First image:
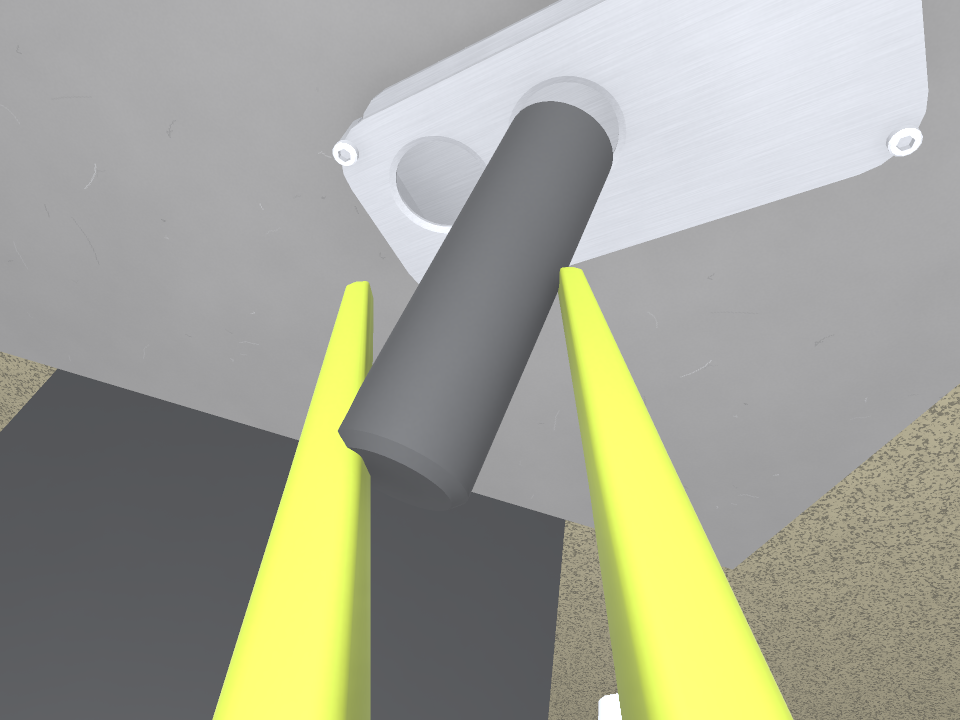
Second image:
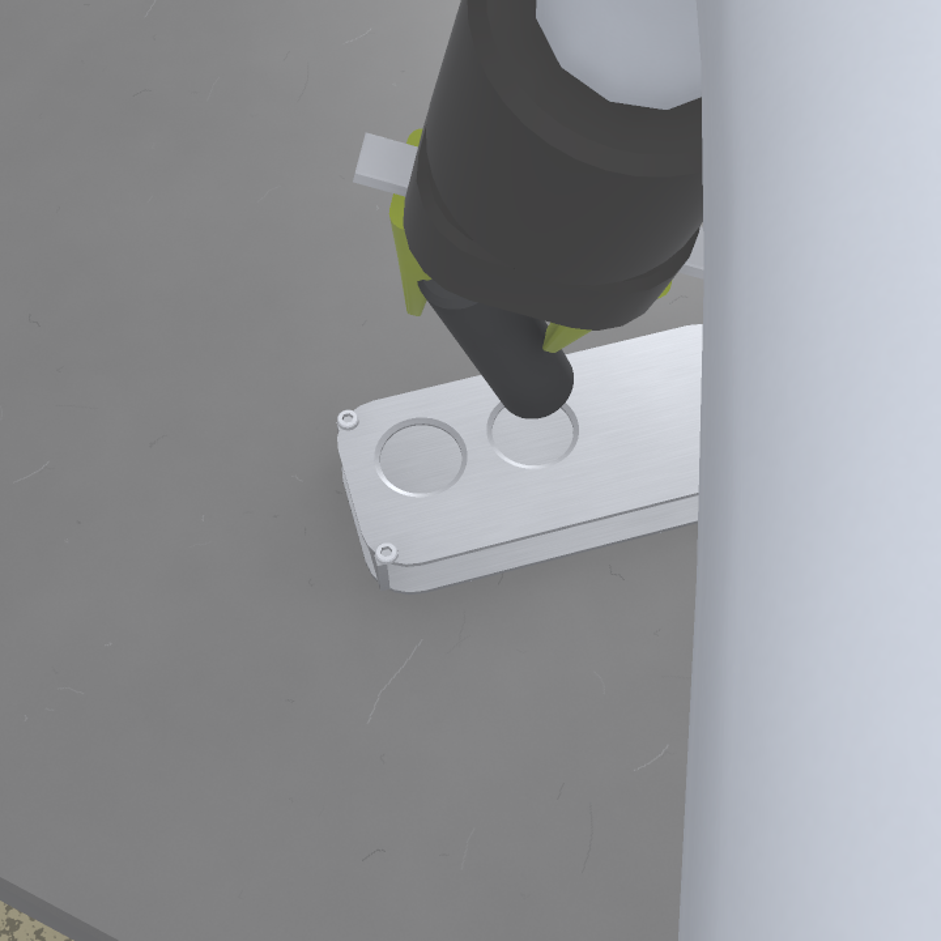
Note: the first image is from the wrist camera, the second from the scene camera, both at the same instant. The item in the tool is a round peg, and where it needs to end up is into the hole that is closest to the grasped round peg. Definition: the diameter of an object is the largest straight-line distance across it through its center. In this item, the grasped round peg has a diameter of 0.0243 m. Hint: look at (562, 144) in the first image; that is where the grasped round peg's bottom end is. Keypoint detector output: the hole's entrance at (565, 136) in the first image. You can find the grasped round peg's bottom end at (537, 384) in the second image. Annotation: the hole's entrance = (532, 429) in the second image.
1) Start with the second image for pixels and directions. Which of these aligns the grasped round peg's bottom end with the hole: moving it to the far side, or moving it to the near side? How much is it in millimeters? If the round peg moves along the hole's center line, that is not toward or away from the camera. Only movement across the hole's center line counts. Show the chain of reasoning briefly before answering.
The second image: leading end at (537, 384), hole at (532, 429)
The first image: leading end at (562, 144), hole at (565, 136)
Let g be the gap along the axis, d the offset away from the second image's camera, and s the offset to the right in the second image
s ≈ 0.8 mm
In the second image it looks 13.8 mm out along the axis: 0.54 g + 0.84 d = 13.8
In the first image it looks 1.7 mm out along the axis: 0.42 g - 0.88 d - 0.2 s = 1.7
Solving: g = 16.6 mm, d = 5.8 mm
Answer: 5.8 mm to the near side
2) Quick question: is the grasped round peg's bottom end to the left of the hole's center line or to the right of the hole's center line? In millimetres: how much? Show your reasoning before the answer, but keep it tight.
Leading end at (537, 384), hole at (532, 429)
Gap along the axis ≈ 16.5 mm
Pushed straight in, it lands at (536, 414)
Its miss has a component of 2.6 px right
Scale that way ≈ 3.16 px/mm
Offset = 2.6 / 3.16 = 0.8 mm
Answer: 0.8 mm right
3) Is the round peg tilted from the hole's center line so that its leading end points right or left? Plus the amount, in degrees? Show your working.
Leading end at (537, 384)
50 mm back along its center line: (493, 318)
If it were straight, that would be at (540, 285)
The difference has a component of 45.9 px left
At about 3.54 px/mm, that's 45.9 / 3.54 = 13.0 mm
Its tail end leans asin(13.0 / 50) = 15° that way, so its leading end points right
Answer: 15° right
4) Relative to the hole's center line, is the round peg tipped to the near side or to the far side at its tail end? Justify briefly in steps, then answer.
Leading end at (537, 384)
50 mm back along its center line: (493, 318)
If it were straight, that would be at (540, 285)
The difference has a component of 28.8 px to the near side
At about 2.84 px/mm, that's 28.8 / 2.84 = 10.1 mm
Its tail end leans asin(10.1 / 50) = 12° that way, so its leading end points to the far side
Answer: Near side
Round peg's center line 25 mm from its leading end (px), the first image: (523, 221)
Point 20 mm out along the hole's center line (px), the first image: (559, 175)
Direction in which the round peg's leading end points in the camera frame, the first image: [0.38, -0.80, 0.47]
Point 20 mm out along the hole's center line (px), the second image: (534, 394)
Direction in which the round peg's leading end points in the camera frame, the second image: [0.28, 0.33, 0.90]
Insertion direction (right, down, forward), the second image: [0.01, 0.52, 0.86]
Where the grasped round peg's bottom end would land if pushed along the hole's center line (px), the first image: (567, 113)
